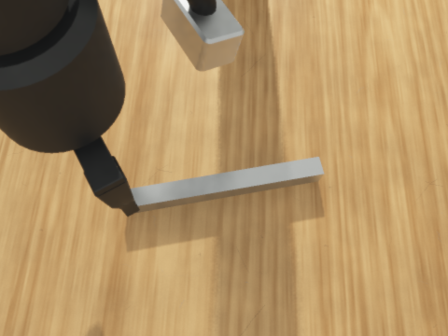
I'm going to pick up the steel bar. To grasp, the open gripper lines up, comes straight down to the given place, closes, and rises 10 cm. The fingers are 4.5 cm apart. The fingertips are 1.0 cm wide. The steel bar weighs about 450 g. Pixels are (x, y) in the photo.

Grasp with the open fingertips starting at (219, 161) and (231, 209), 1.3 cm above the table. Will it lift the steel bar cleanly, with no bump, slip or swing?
Yes
